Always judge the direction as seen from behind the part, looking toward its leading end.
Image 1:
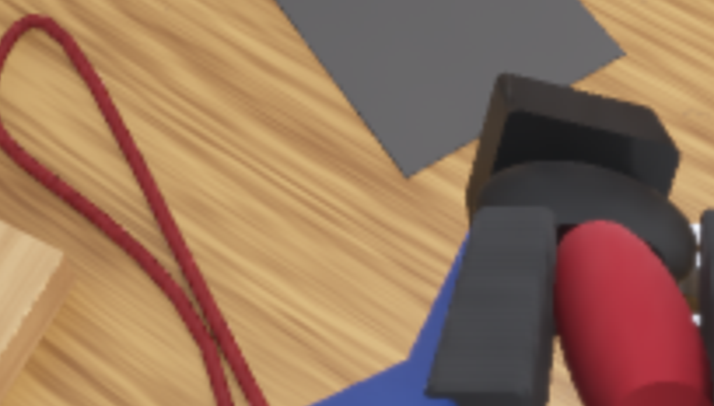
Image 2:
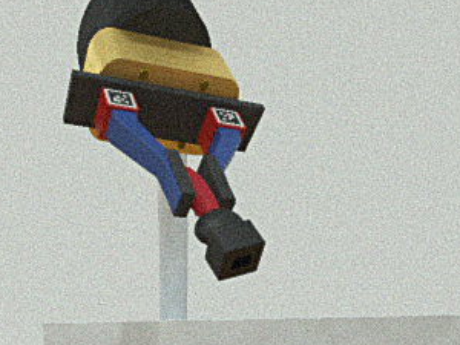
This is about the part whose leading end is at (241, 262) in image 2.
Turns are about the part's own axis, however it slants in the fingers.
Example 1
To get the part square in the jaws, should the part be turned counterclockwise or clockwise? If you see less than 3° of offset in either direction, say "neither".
Counterclockwise
